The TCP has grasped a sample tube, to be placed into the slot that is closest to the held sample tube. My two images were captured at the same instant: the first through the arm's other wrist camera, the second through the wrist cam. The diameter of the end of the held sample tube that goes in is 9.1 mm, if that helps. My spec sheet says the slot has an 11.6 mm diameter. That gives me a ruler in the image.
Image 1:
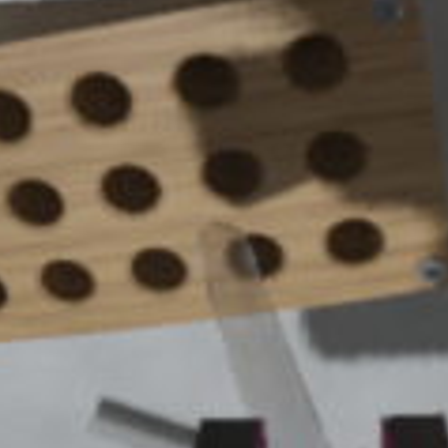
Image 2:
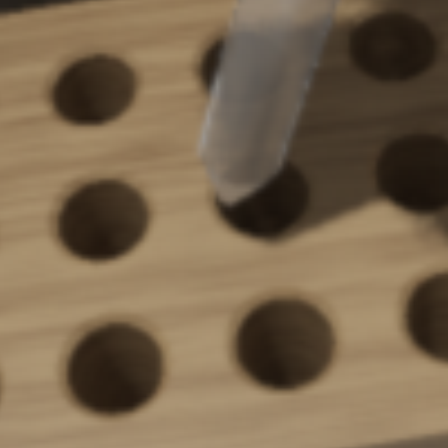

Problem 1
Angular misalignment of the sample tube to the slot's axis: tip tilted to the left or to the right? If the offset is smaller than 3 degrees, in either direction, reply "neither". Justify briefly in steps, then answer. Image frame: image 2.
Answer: Tip at [228, 195]
20 mm back along its center line: [261, 82]
If it were straight, that would be at [208, 94]
The difference has a component of 54.2 px to the right
At about 9.99 px/mm, that's 54.2 / 9.99 = 5.4 mm
Its back end leans asin(5.4 / 20) = 16° that way, so its tip points to the left
=> Left

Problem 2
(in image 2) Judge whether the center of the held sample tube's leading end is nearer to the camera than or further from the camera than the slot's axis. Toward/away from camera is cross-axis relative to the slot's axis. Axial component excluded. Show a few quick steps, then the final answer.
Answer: Image 2: tip at [228, 195], slot at [261, 191]
Image 1: tip at [213, 224], slot at [231, 177]
Let g be the gap along the axis, d the offset away from image 2's camera, and s the offset to the right in image 2
s ≈ -3.9 mm
In image 2 it looks 0.1 mm out along the axis: 0.51 g + 0.86 d + 0.02 s = 0.1
In image 1 it looks 9.1 mm out along the axis: 0.55 g - 0.78 d - 0.3 s = 9.1
Solving: g = 8.0 mm, d = -4.5 mm
=> Nearer

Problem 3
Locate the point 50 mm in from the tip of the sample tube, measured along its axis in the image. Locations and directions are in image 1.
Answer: [273, 393]

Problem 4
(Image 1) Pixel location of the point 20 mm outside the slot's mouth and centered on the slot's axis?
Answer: [222, 241]

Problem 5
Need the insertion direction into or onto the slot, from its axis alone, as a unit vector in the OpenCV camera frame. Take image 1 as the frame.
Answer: [0.00, -0.41, 0.91]

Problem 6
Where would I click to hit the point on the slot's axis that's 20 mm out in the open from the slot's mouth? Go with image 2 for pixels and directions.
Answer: [248, 97]

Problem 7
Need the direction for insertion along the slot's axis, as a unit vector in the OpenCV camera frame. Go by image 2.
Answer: [0.00, 0.45, 0.89]

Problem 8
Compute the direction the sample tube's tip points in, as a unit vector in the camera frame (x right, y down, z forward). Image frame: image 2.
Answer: [-0.26, 0.52, 0.82]

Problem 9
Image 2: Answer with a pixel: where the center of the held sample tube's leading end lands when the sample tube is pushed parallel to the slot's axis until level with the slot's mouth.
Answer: [234, 228]

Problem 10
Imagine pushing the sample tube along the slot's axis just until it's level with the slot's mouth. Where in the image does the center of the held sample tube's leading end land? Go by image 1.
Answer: [217, 200]

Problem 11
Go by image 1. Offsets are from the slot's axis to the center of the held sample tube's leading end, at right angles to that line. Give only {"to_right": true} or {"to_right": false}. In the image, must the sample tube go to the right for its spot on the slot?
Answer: {"to_right": true}

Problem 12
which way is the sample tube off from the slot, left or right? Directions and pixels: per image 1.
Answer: left
